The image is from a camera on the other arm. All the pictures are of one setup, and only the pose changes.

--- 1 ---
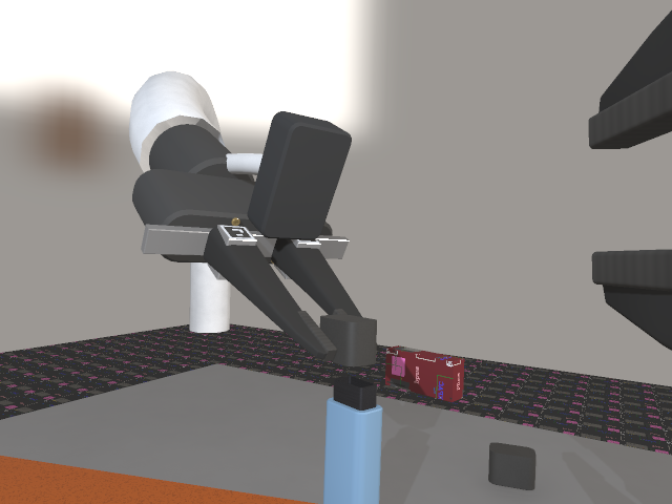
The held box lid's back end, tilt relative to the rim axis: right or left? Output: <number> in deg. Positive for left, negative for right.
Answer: 0
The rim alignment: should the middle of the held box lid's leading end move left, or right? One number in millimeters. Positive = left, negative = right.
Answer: -4.1
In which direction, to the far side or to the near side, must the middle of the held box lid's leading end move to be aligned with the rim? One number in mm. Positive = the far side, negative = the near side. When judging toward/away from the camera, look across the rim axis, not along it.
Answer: 1.0
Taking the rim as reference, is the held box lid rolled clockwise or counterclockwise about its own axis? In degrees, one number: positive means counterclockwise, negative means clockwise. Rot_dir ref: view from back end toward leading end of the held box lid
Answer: -3
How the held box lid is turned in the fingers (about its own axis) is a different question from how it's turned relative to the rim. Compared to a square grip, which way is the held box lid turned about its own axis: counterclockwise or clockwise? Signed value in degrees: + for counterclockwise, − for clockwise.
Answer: 0

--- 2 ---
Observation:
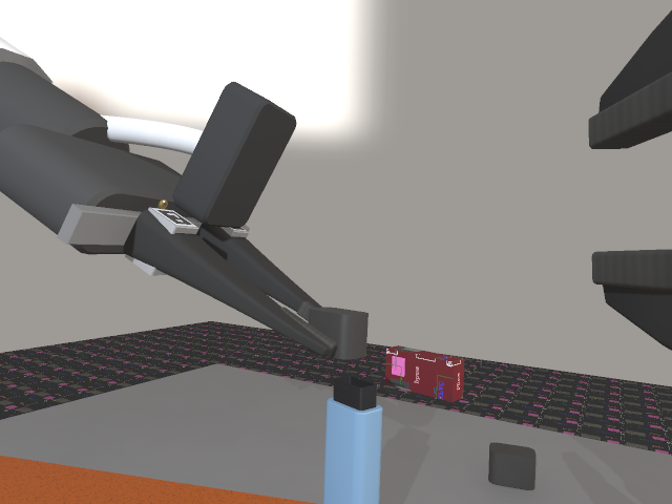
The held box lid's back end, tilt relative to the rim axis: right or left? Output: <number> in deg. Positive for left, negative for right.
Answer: -1
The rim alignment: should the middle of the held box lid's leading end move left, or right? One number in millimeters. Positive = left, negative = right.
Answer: -9.2
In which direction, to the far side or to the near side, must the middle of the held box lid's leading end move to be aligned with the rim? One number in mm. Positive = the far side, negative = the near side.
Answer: 3.5
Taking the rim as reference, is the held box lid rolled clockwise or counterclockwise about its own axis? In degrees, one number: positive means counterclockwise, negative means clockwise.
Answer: 6
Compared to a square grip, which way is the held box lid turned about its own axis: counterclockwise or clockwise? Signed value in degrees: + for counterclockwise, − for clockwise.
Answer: -25

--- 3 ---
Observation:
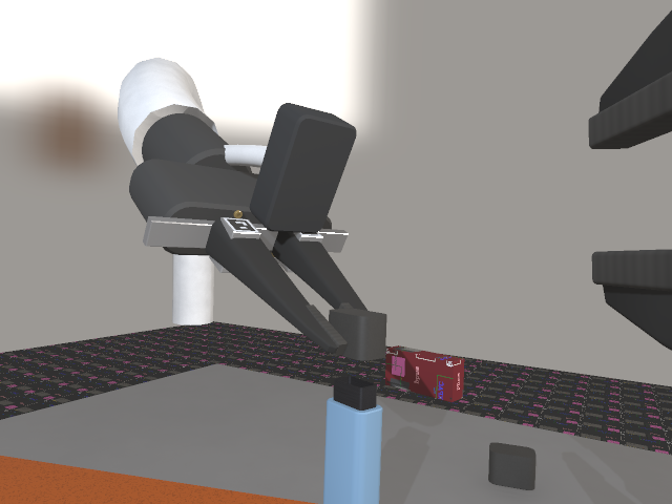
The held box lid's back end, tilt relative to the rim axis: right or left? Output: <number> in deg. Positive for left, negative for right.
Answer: 0
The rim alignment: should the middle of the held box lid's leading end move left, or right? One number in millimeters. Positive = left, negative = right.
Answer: 0.0
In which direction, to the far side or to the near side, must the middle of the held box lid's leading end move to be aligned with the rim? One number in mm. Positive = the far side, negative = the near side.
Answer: 0.0
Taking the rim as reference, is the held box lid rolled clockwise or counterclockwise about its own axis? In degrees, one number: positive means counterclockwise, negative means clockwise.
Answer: 0
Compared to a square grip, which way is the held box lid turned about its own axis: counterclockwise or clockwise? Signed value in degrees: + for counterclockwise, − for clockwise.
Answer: 0
